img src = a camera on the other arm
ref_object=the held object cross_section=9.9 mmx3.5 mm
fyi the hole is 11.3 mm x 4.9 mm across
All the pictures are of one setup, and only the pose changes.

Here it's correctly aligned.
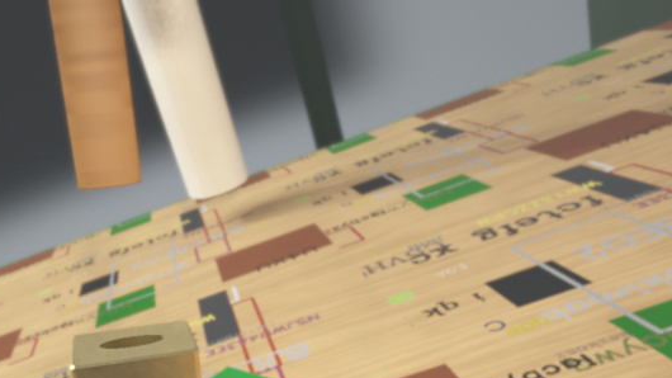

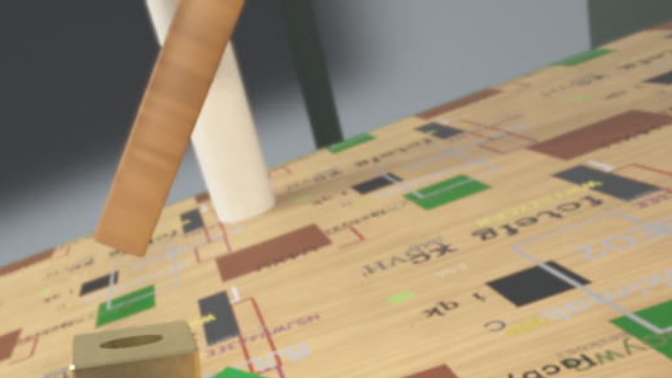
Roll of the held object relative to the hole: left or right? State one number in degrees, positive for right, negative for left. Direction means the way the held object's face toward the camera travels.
0
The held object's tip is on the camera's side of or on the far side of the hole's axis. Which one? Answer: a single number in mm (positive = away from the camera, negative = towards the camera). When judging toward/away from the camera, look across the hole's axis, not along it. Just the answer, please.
13.2
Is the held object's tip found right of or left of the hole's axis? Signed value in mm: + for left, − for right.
0.1
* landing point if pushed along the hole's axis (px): x=128, y=316

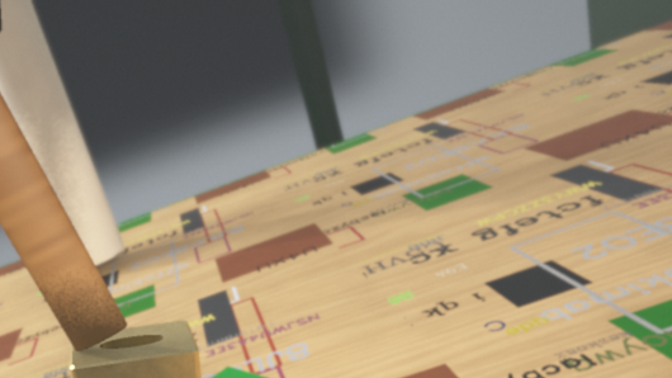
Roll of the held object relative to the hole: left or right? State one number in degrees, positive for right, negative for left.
1
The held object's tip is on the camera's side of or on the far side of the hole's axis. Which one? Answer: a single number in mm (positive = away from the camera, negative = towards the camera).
-0.9
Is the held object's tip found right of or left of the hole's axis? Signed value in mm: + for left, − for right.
5.0
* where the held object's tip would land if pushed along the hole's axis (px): x=103, y=347

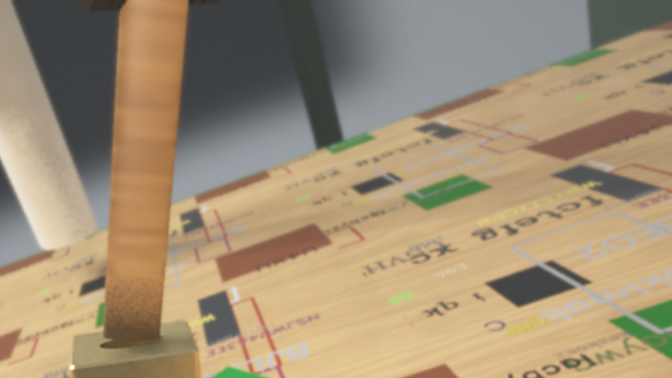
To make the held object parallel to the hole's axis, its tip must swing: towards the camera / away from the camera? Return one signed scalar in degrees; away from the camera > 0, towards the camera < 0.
1
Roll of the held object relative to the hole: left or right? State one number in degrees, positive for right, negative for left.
8
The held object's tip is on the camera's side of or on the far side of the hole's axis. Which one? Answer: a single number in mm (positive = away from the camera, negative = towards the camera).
-0.6
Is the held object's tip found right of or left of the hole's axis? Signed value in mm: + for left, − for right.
0.0
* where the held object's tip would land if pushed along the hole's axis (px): x=132, y=342

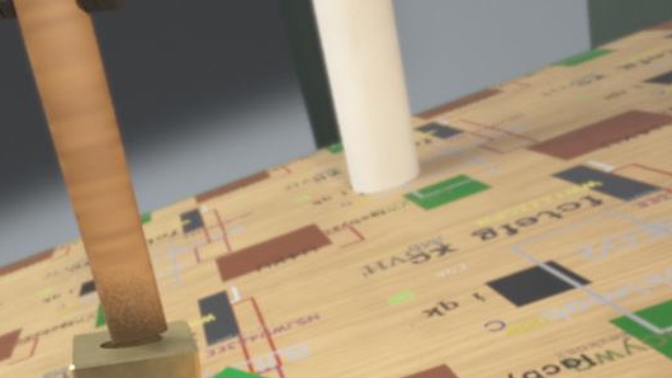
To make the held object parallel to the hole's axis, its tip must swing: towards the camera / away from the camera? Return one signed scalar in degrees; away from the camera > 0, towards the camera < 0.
-1
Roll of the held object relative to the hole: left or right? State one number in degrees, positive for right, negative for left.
-1
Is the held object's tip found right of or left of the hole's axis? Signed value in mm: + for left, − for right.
-1.5
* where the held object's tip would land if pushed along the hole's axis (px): x=140, y=340

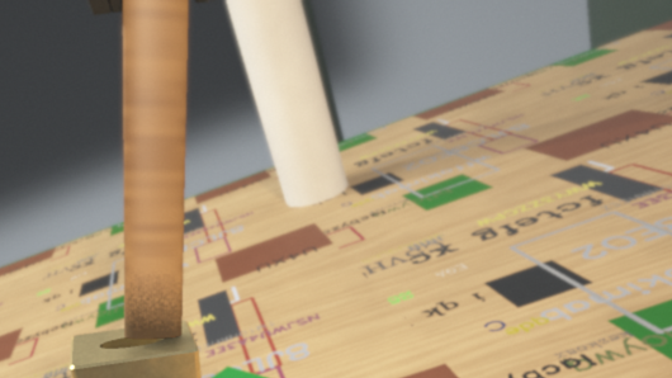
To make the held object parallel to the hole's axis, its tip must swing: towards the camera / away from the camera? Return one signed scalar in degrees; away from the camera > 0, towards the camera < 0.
6
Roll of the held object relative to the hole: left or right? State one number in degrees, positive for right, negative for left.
5
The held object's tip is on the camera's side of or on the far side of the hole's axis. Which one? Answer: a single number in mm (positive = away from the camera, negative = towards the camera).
-1.0
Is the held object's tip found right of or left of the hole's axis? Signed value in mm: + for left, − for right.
-3.7
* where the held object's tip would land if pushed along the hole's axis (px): x=154, y=341

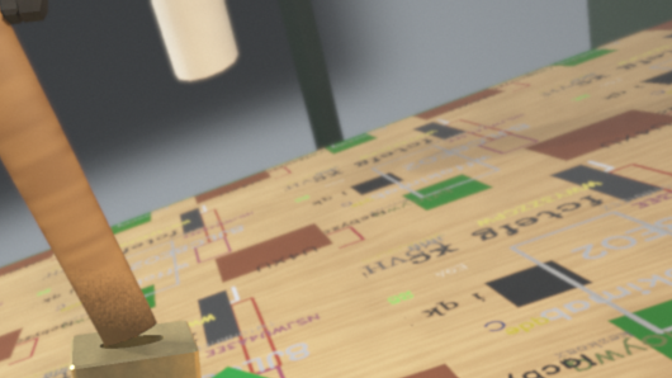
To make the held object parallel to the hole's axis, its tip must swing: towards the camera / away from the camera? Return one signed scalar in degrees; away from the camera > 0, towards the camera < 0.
-7
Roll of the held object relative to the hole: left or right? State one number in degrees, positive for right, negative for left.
-2
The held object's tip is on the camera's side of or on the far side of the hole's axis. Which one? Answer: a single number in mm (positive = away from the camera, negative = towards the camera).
-0.4
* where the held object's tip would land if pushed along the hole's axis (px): x=132, y=342
